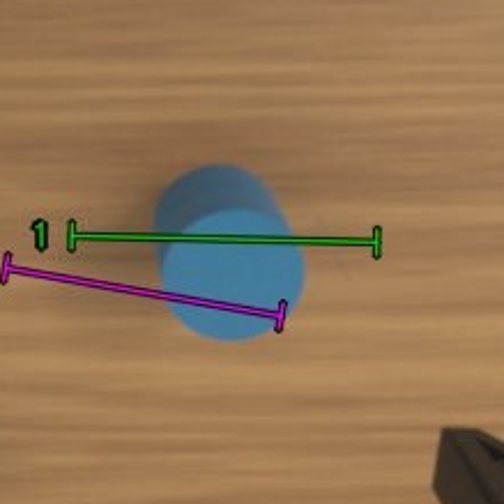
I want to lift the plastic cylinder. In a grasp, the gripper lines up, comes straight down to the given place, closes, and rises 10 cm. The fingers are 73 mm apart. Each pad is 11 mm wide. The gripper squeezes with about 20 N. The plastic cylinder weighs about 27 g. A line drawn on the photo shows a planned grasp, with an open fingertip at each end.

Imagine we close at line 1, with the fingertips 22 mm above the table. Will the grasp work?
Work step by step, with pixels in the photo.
Open fingertips: [71, 235] and [376, 242]
Way in: clear.
The fingers overlap it by 13 mm from their tips.
Width at the pads: 32 mm
Once gripped, the pads press on it head-on.
Weight: about 27 g
Center of mass: [224, 249], 4 mm horizontally from the middle of where it's gripped
The pads can hold that.
Answer: Yes
